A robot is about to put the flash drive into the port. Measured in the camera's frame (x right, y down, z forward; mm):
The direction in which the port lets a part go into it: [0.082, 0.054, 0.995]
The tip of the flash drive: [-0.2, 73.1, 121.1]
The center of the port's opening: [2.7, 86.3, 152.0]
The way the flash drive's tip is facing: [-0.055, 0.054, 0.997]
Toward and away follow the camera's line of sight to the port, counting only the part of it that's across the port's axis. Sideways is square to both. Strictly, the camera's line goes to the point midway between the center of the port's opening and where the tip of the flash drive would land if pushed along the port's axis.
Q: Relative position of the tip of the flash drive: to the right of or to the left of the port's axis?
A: left
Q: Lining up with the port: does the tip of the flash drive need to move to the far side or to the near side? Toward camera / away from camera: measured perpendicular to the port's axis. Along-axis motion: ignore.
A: far side
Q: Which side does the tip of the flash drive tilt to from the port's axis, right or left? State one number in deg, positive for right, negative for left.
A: -8
